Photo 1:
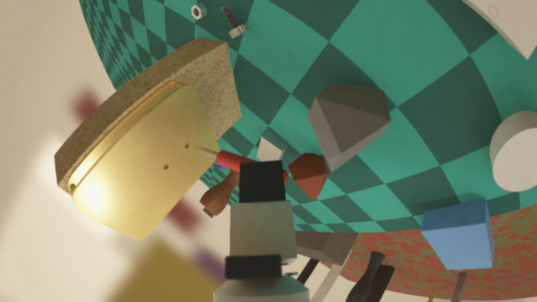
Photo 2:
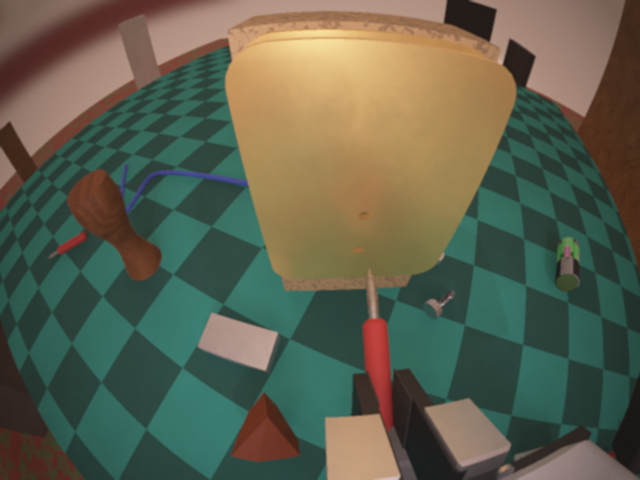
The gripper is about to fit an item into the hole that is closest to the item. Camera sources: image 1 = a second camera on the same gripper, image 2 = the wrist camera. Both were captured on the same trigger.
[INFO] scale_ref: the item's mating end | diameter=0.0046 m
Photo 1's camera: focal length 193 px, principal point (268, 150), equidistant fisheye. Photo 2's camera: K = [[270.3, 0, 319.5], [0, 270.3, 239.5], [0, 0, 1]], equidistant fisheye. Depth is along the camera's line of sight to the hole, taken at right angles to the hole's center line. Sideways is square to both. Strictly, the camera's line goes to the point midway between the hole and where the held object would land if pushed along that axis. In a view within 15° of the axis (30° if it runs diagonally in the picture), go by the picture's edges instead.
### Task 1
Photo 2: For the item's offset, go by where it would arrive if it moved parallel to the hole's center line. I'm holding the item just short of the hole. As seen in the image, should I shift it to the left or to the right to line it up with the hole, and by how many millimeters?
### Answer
To the left, 3.8 mm
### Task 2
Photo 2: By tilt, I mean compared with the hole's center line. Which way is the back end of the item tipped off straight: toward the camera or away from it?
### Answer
The back end is tipped away from the camera.
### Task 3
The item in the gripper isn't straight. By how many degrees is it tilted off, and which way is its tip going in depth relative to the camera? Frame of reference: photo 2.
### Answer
12°, tip toward the camera
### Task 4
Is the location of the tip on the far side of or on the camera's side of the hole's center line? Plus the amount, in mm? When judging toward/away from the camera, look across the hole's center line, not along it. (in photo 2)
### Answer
1.6 mm to the far side
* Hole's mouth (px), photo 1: (187, 145)
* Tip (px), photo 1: (193, 147)
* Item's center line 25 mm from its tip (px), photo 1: (221, 157)
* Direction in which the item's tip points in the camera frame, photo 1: [-0.92, -0.28, 0.29]
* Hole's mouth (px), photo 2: (358, 250)
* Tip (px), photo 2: (369, 268)
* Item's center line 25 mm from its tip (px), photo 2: (374, 325)
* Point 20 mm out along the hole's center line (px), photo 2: (363, 289)
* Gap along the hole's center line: 9.4 mm
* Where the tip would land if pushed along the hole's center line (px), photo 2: (366, 250)
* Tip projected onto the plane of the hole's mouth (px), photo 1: (186, 141)
